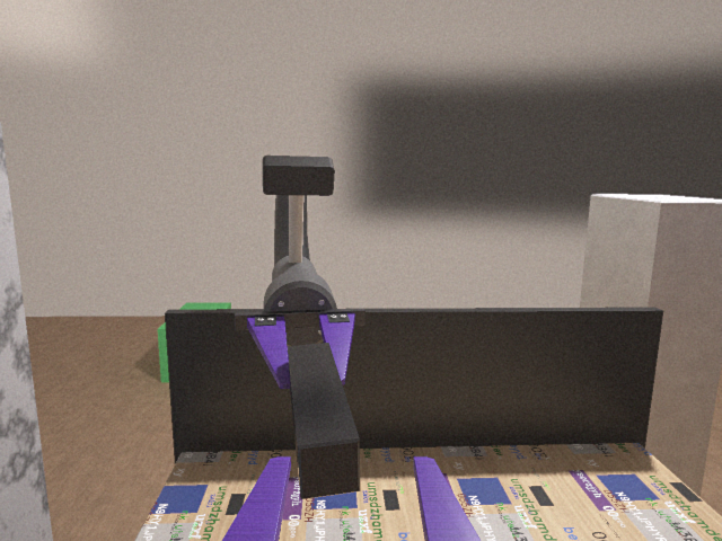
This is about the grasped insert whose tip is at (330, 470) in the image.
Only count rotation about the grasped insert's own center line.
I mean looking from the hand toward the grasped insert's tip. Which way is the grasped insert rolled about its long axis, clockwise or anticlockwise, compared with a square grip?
Clockwise
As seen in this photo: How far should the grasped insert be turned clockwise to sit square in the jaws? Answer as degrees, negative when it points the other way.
2.4
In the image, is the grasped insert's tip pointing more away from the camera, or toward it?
Toward
